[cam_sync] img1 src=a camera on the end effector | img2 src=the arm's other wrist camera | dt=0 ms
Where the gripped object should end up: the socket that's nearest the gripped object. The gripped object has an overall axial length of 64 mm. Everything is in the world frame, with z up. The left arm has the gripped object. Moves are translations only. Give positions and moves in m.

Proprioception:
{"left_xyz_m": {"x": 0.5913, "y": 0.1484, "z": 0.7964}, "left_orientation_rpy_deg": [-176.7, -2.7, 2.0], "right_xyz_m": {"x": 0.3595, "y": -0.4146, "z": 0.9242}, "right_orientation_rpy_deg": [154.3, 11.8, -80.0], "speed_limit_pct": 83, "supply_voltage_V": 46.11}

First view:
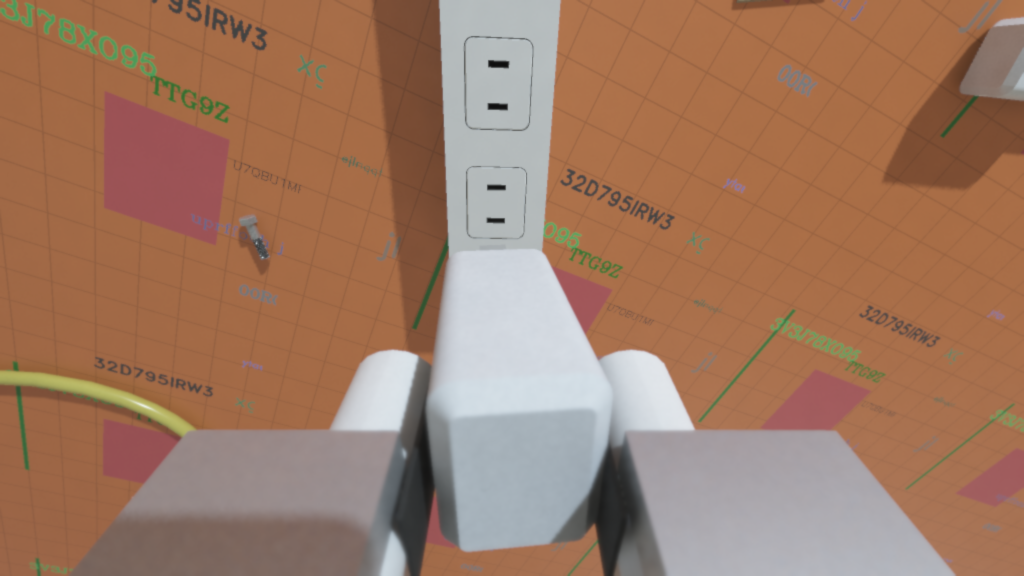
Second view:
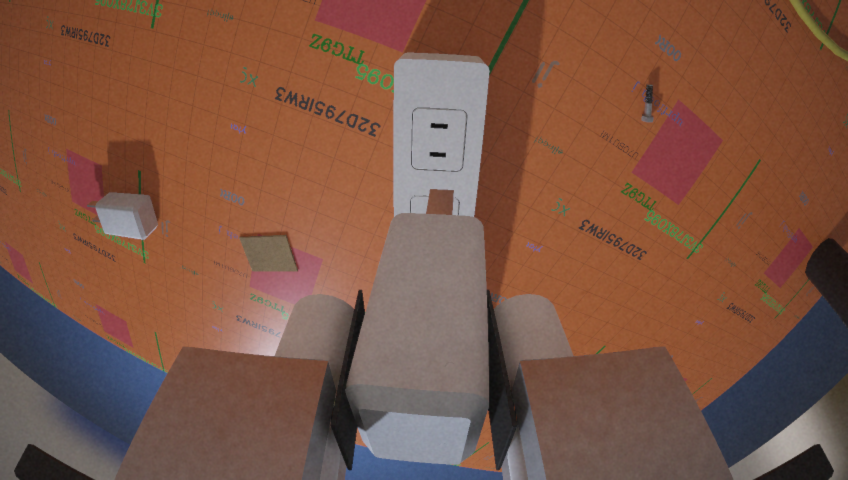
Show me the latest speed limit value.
83%
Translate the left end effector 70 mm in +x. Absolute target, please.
{"x": 0.6613, "y": 0.1484, "z": 0.7964}
